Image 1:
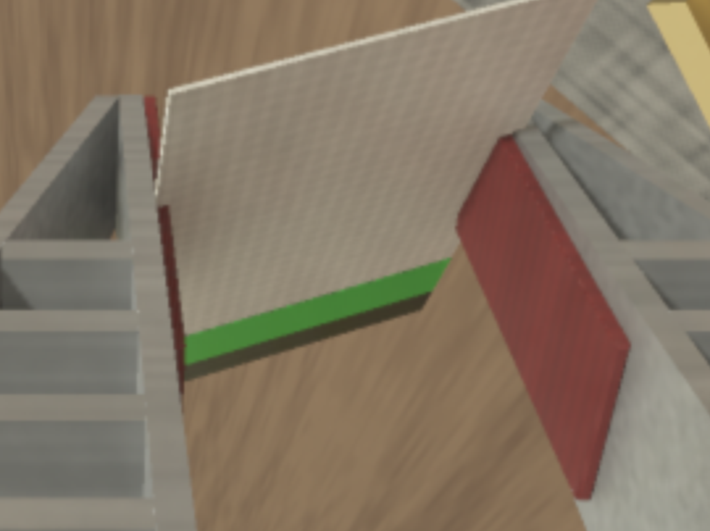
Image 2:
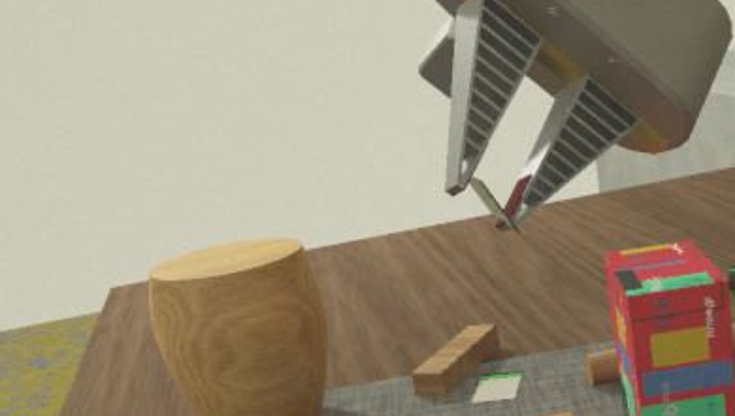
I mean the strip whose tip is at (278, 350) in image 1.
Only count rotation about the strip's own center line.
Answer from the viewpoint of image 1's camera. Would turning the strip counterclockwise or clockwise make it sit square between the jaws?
Clockwise
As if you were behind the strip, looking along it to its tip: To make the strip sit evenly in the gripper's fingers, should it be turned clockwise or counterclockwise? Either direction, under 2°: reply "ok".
Clockwise
